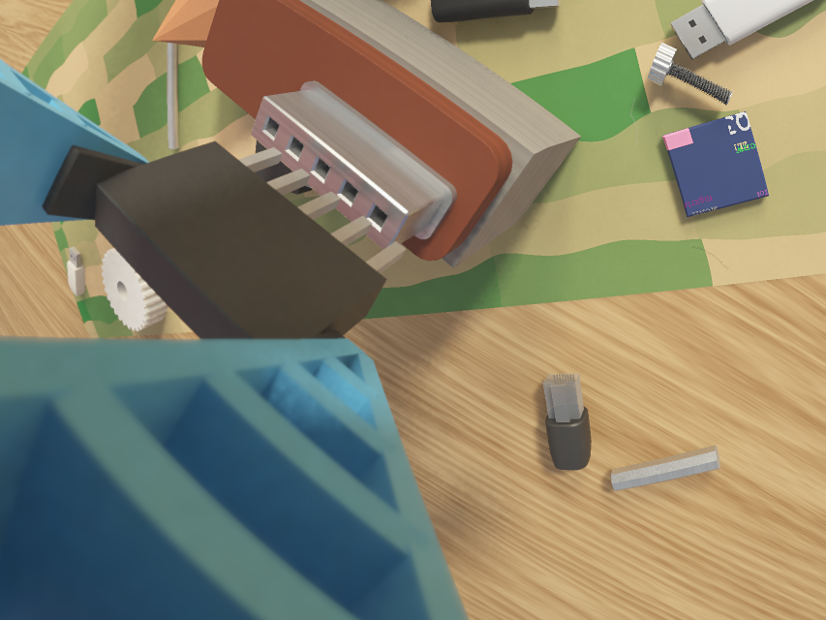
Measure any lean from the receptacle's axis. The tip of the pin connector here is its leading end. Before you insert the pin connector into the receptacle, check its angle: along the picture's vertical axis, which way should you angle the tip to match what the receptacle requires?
Down
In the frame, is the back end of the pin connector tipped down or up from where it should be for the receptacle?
down
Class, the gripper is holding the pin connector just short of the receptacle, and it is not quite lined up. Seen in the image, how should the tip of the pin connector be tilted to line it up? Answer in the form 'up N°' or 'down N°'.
down 3°
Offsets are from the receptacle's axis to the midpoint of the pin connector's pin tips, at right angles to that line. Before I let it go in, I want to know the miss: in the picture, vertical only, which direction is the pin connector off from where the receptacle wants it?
Down
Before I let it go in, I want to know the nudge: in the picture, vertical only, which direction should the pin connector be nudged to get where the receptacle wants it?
Up
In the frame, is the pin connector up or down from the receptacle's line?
It's down from the line in the frame.
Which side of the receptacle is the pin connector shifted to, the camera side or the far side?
The camera side, 5.2 mm.
